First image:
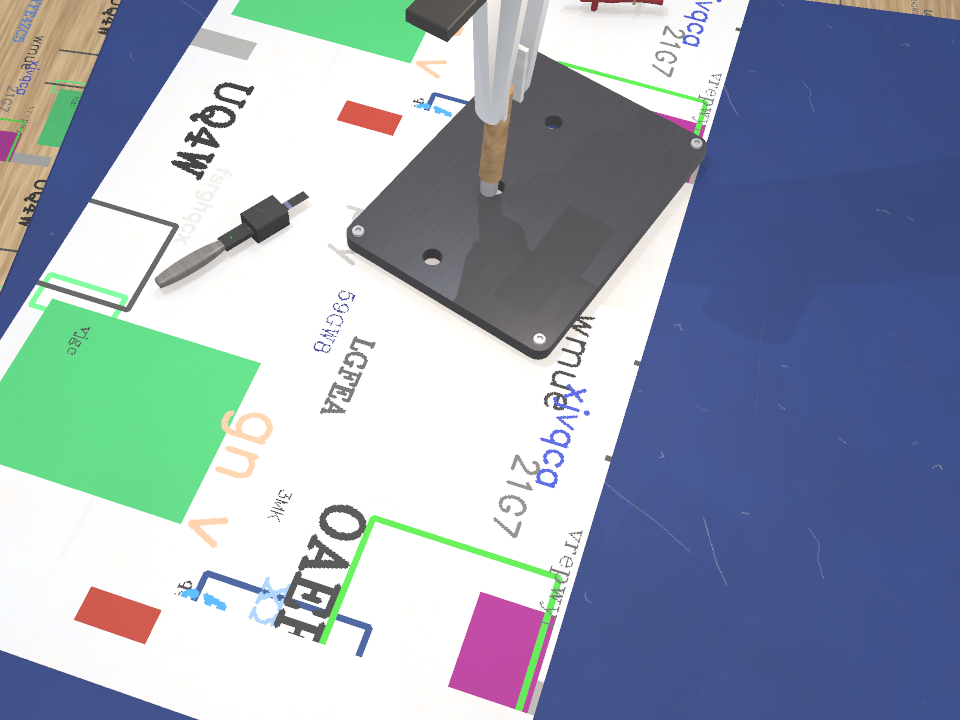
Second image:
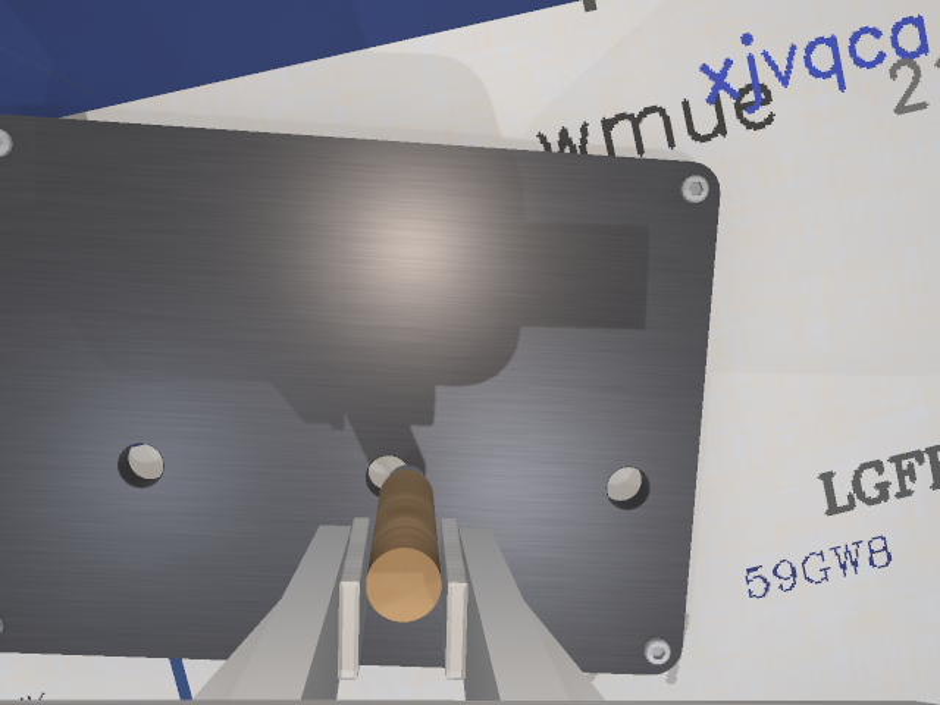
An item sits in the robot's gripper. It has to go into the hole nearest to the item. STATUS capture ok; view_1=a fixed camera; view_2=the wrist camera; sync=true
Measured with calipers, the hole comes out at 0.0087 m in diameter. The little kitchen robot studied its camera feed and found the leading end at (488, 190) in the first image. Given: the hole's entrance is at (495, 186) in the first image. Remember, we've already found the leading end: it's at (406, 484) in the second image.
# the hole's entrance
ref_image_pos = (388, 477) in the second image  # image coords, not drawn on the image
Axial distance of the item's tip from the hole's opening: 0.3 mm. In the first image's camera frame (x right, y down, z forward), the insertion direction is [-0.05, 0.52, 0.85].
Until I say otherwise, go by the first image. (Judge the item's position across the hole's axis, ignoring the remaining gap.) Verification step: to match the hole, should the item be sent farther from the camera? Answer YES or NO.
YES

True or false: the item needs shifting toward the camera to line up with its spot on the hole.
False

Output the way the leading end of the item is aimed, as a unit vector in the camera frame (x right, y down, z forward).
[-0.07, 0.51, 0.86]

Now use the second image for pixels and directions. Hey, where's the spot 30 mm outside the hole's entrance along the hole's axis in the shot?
(384, 516)

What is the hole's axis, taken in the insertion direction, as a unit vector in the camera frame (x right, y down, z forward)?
[-0.06, -0.09, 0.99]

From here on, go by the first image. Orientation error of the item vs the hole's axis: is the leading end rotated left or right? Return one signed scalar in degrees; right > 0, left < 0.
-1

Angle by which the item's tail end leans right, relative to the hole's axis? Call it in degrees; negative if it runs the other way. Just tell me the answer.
1

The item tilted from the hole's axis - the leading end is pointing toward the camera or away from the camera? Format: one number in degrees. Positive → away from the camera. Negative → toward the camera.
1

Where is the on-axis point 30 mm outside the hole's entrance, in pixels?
(499, 142)

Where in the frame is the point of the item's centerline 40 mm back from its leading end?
(495, 131)

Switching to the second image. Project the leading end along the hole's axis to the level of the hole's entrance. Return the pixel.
(406, 484)

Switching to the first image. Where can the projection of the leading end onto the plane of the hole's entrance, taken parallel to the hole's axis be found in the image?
(488, 190)
